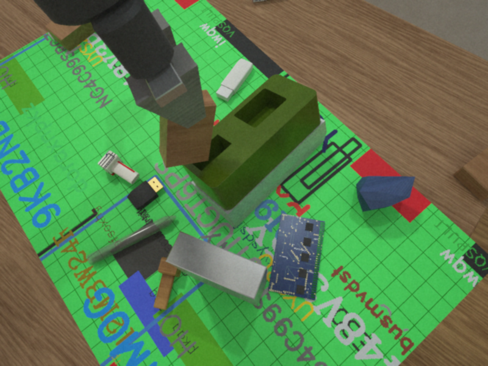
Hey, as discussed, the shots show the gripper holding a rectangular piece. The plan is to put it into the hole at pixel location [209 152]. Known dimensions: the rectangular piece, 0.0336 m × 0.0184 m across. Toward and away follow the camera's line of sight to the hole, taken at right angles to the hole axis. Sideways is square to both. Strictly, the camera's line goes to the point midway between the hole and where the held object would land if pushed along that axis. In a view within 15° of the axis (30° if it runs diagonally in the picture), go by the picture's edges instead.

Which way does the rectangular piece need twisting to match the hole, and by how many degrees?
Counterclockwise, 18°
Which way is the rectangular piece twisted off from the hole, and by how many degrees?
Clockwise, 18°
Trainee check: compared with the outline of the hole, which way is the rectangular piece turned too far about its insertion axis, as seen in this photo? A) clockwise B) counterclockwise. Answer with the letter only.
A
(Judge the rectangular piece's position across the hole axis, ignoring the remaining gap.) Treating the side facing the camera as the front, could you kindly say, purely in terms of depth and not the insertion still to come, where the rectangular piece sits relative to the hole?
In front of it
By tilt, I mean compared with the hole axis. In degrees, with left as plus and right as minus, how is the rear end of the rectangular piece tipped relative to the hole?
-27°
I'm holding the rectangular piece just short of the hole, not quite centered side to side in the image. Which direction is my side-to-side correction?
Rightward.
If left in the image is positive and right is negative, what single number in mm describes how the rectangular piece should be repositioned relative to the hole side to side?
-20.0 mm
